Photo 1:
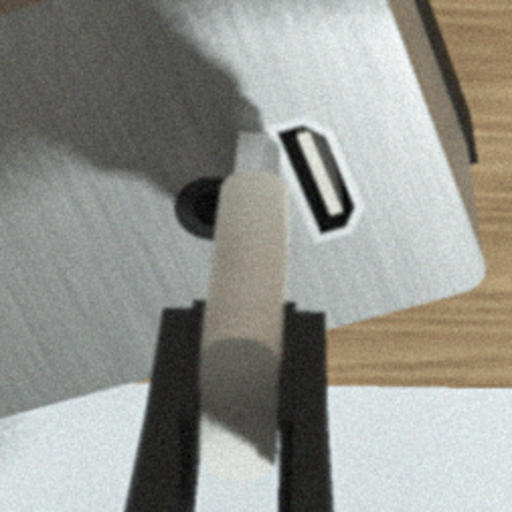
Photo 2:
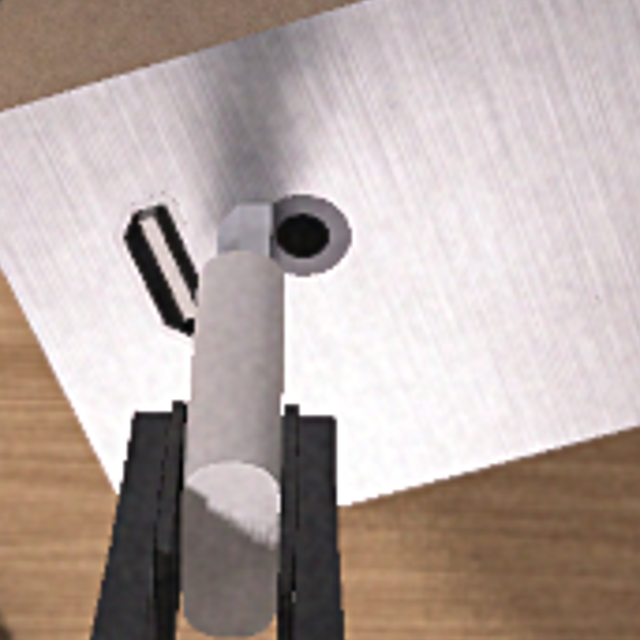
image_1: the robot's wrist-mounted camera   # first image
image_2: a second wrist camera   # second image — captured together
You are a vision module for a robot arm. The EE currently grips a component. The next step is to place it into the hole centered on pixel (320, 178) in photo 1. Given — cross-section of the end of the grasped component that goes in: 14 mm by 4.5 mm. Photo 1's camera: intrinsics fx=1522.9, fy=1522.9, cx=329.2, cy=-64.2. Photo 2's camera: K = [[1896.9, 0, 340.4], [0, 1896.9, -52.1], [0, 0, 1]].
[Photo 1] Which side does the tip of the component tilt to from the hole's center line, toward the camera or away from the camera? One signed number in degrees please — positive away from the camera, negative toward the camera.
0

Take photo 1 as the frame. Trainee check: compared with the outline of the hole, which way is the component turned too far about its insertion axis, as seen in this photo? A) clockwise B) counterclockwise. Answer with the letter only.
A

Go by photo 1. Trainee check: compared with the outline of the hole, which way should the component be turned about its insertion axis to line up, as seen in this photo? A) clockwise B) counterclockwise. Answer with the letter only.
B

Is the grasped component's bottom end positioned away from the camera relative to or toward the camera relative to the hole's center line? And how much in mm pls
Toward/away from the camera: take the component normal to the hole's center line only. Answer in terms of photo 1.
away, 1 mm

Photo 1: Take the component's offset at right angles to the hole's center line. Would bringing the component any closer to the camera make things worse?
No

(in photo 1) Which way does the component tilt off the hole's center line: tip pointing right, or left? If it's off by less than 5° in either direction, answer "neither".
neither

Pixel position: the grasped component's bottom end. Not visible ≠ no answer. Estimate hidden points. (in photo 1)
(259, 185)

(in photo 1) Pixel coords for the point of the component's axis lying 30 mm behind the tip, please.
(241, 376)

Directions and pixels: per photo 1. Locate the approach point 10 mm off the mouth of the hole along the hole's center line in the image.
(319, 234)

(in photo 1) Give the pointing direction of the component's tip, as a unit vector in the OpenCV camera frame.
[0.01, -0.44, 0.90]

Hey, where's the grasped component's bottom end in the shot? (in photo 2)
(244, 268)

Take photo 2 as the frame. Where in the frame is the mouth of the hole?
(169, 274)

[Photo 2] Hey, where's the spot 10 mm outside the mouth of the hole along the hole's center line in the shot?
(159, 345)

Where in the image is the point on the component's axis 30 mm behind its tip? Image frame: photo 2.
(232, 508)

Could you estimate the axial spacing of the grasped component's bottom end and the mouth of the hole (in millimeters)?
0 mm

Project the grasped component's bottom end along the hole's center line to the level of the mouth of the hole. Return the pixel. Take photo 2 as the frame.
(244, 267)

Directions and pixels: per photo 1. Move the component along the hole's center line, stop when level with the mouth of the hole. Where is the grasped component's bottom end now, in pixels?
(259, 184)
